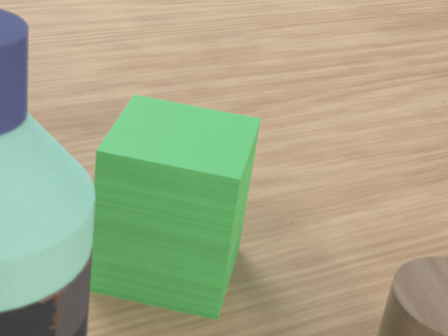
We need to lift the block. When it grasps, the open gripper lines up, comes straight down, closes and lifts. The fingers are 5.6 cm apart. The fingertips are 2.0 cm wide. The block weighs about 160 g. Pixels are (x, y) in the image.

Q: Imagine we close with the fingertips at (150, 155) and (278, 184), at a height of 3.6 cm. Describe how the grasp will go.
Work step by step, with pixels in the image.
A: Way in: a finger hits the block at (145, 106).
Answer: A finger hits the block on the way in.
